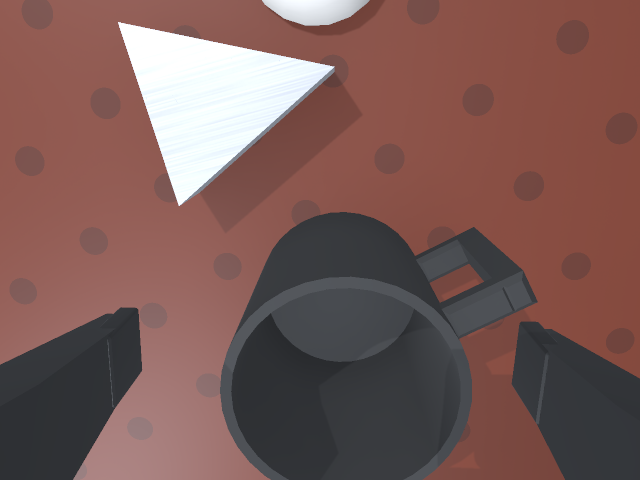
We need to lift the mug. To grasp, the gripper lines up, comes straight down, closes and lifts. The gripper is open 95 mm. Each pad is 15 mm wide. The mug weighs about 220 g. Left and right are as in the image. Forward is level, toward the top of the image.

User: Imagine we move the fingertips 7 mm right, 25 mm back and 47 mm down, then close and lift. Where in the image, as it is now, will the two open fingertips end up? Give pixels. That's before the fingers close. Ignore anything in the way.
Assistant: (214, 348) and (485, 358)

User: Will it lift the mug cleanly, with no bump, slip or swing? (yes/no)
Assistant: yes

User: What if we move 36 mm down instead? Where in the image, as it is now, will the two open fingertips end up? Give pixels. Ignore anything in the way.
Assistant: (180, 291) and (477, 301)

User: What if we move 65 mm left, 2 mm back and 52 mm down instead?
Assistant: (11, 279) and (277, 288)

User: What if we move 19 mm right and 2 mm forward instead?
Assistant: (212, 333) and (590, 347)

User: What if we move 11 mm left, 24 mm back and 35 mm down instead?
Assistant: (150, 360) and (438, 370)

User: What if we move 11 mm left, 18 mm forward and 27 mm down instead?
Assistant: (130, 243) and (450, 254)

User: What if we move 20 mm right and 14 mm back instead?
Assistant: (222, 389) and (589, 402)

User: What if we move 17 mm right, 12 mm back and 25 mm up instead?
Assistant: (181, 440) and (627, 458)
